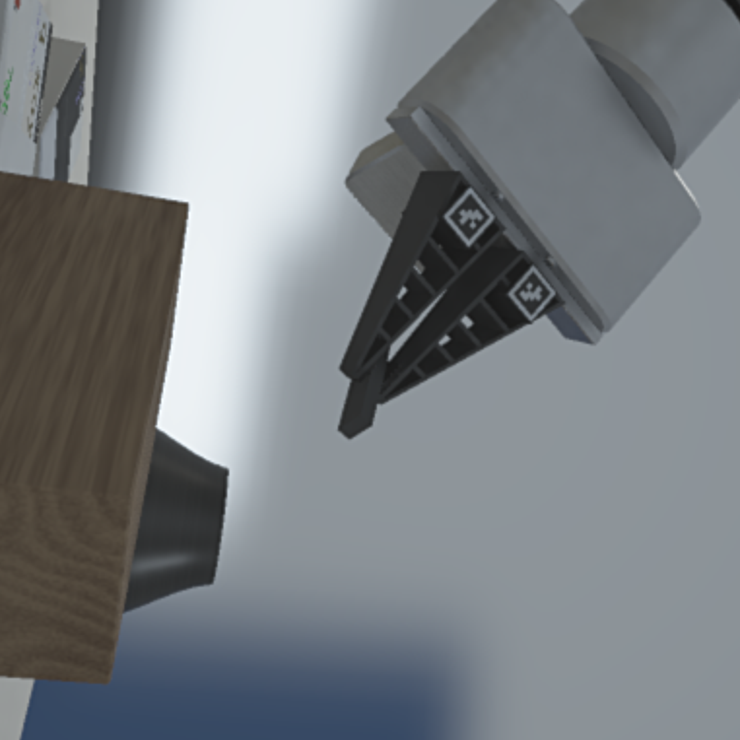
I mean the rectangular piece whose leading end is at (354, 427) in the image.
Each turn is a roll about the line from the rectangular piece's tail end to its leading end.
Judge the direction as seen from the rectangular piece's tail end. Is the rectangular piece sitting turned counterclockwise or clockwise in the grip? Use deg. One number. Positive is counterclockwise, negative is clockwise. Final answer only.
-4

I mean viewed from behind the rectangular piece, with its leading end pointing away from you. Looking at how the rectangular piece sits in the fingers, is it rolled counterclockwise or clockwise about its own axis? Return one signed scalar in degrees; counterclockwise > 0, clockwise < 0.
-4
